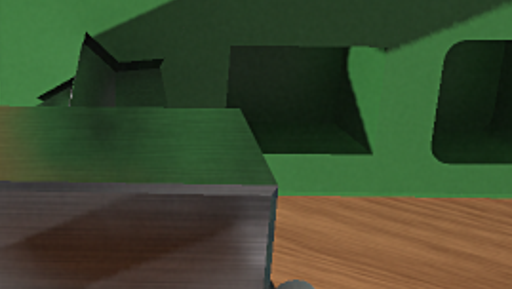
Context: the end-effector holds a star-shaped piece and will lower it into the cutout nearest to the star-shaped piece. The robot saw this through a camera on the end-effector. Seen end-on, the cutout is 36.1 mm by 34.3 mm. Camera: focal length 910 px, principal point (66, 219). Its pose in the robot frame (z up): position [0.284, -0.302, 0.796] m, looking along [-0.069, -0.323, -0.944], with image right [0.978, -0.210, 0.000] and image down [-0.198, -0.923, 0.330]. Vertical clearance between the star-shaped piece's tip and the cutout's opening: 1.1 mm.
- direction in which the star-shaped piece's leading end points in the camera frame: [0.05, -0.36, 0.93]
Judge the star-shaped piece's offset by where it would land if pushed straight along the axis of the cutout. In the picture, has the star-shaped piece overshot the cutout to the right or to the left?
It has overshot to the left.
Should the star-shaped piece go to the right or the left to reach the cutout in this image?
The right
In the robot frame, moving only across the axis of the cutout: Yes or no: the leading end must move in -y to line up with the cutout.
no
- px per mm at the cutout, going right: 3.7
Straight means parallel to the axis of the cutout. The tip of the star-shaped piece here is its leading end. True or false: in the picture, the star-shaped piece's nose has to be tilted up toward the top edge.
False
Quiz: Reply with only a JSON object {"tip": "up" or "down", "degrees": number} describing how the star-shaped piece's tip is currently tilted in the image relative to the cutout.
{"tip": "up", "degrees": 2}
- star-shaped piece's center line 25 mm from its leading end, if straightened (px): (107, 129)
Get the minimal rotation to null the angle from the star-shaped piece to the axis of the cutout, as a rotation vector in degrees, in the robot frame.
[-1, 3, 0]
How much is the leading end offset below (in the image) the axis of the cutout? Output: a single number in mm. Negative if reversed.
2.2
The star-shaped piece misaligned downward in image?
Yes
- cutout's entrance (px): (106, 98)
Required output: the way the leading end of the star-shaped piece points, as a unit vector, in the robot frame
[0.06, 0.02, -1.00]
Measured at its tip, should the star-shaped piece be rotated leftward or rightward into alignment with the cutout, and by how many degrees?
Leftward, 3°
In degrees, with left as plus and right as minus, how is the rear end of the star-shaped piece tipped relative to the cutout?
+3°
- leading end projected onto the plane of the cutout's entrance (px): (103, 106)
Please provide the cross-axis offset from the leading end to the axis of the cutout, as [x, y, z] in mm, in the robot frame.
[1.2, 1.9, 0.0]
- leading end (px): (103, 107)
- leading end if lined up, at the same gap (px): (106, 99)
